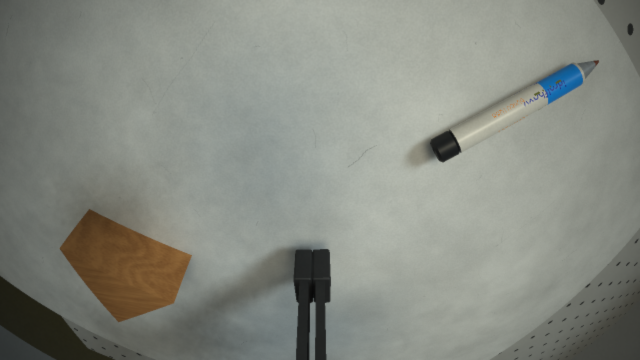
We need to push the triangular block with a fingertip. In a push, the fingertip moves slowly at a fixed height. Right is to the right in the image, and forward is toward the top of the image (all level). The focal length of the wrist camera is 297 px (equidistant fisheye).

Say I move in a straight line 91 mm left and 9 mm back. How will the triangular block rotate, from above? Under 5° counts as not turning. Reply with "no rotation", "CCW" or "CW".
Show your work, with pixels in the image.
The push goes from [313, 262] to [144, 264].
In the image, it goes mostly left.
The center of mass is at [125, 272]. Projected to the push's height, it's at [130, 263].
The push's line passes through the center of mass.
Pushing left, through the center of mass, slides it with almost no turn.
Answer: no rotation
